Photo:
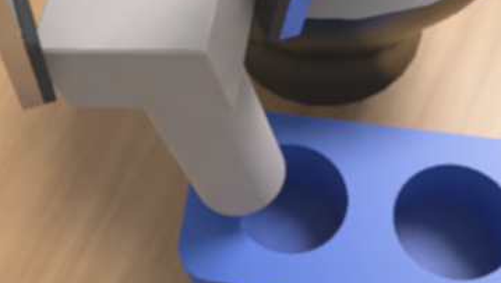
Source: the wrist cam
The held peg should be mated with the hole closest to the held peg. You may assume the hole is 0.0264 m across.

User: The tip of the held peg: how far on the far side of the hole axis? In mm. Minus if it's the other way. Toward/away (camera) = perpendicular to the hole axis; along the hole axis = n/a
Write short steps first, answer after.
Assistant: Lower end at (239,172), hole at (289,197)
Gap along the axis ≈ 6.0 mm
Pushed straight in, it lands at (240,182)
Its miss has a component of 20.3 px away from the camera
Scale that way ≈ 4.13 px/mm
Offset = 20.3 / 4.13 = 4.9 mm
Final answer: 4.9
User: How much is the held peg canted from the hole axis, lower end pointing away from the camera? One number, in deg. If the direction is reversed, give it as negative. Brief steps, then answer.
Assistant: Lower end at (239,172)
50 mm back along its center line: (175,51)
If it were straight, that would be at (219,70)
The difference has a component of 26.4 px away from the camera
At about 4.86 px/mm, that's 26.4 / 4.86 = 5.4 mm
Its top leans asin(5.4 / 50) = 6° that way, so its lower end points towards the camera
Final answer: -6
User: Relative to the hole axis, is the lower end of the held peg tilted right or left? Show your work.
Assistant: Lower end at (239,172)
50 mm back along its center line: (175,51)
If it were straight, that would be at (219,70)
The difference has a component of 42.8 px left
At about 5.56 px/mm, that's 42.8 / 5.56 = 7.7 mm
Its top leans asin(7.7 / 50) = 9° that way, so its lower end points right
Final answer: right
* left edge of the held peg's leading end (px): (195,180)
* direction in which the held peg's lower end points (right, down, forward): [0.32, 0.55, 0.77]
